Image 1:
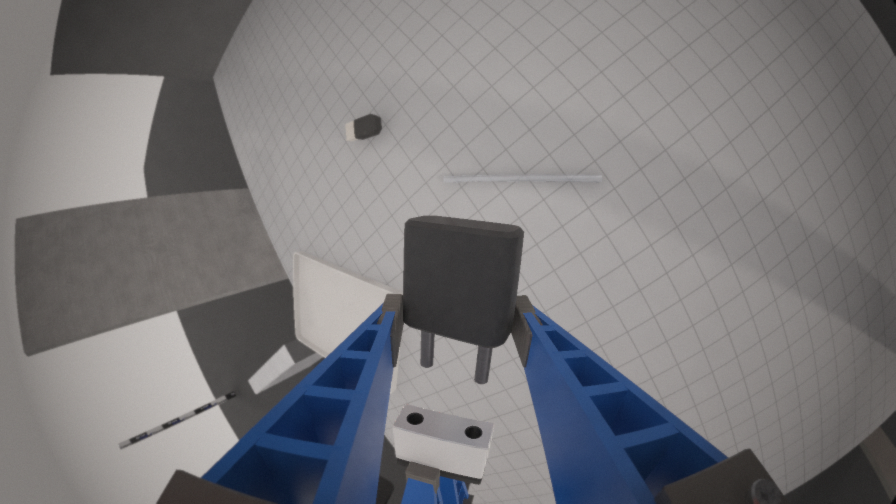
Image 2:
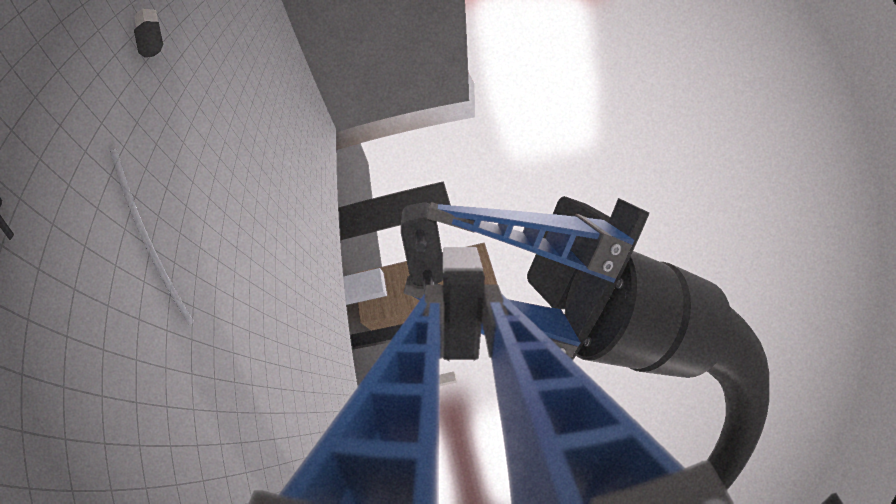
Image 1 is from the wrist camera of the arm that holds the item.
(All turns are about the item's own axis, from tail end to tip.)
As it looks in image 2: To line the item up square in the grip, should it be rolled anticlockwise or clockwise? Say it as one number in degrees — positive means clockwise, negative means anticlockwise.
26
